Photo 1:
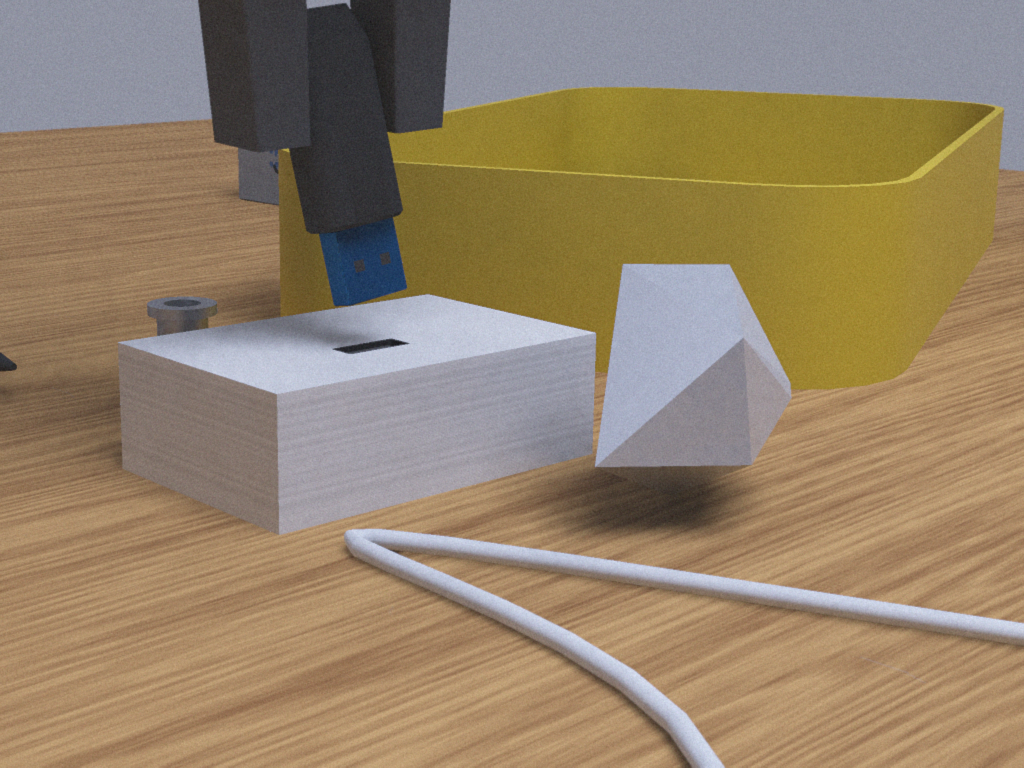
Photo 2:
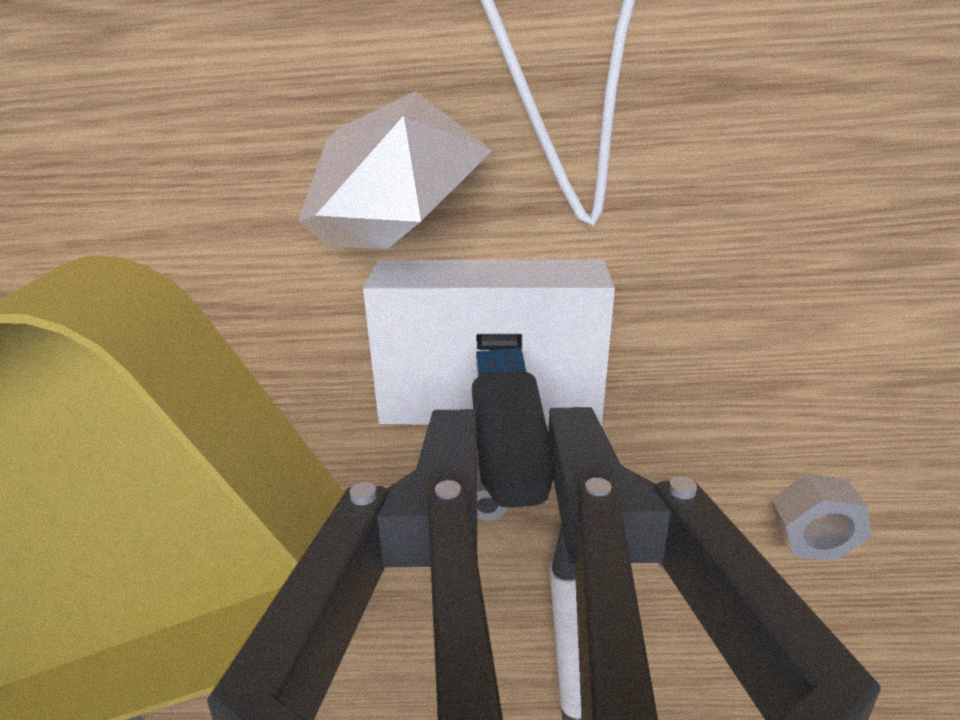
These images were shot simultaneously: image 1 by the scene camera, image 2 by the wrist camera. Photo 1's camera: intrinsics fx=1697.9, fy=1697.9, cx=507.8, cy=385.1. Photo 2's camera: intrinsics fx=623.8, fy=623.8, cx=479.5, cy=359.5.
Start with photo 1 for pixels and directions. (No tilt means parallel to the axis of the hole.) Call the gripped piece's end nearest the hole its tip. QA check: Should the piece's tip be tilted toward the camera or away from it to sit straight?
The tip should be tilted 3.8° away from the camera.
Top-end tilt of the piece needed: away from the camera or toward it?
The top end needs tilting 3.8° toward the camera.
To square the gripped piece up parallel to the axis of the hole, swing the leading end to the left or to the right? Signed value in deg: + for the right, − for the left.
-11.5
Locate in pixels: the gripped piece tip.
(371,297)
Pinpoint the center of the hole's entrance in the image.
(371,346)
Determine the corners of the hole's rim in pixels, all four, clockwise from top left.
(330,348), (391,338), (411,343), (350,354)
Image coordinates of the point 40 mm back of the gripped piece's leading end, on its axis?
(319,46)
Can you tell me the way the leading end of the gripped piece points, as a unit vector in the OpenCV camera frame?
[0.19, 0.96, 0.19]
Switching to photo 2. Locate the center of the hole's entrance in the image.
(499,341)
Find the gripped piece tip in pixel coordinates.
(499,355)
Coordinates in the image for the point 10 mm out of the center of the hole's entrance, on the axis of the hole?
(498,359)
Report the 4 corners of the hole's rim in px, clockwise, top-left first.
(476,333), (522,333), (522,350), (476,349)
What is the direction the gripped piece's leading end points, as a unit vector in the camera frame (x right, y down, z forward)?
[-0.08, -0.63, 0.77]
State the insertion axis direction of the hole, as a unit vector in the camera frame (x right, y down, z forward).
[0.04, -0.49, 0.87]
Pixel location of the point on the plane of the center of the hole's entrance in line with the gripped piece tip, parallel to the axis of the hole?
(499,341)
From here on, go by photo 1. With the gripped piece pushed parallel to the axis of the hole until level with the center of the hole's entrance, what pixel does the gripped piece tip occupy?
(371,346)
